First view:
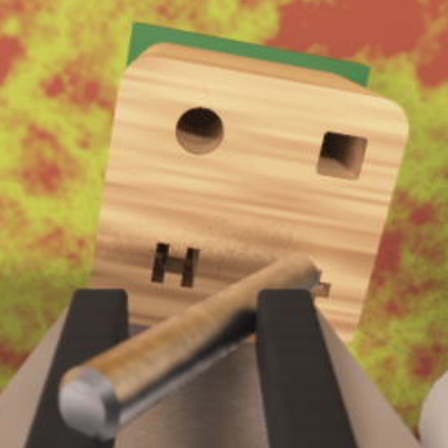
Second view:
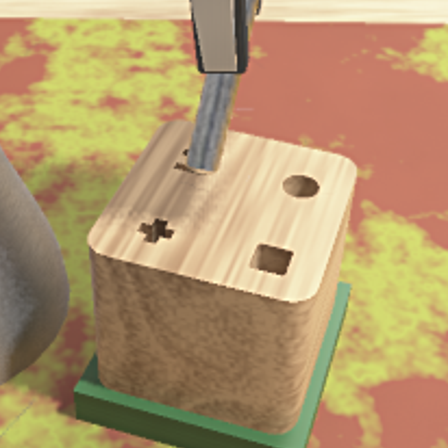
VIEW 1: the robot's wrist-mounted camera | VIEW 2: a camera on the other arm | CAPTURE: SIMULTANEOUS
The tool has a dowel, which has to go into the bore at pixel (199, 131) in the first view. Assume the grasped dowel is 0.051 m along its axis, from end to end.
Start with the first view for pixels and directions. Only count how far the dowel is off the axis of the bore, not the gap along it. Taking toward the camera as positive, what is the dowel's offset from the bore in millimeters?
-23 mm
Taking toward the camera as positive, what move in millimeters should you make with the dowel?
23 mm
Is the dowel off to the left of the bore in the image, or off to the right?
It's off to the right.
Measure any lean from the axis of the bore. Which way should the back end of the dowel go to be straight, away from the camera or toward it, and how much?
Away from the camera, 17 degrees.
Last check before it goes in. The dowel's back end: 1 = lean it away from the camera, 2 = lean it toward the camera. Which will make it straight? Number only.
1
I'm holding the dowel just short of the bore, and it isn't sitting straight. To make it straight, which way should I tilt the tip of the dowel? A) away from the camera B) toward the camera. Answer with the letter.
B
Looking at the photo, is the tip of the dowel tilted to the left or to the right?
To the right.
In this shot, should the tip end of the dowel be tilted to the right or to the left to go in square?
It should be tilted to the left.
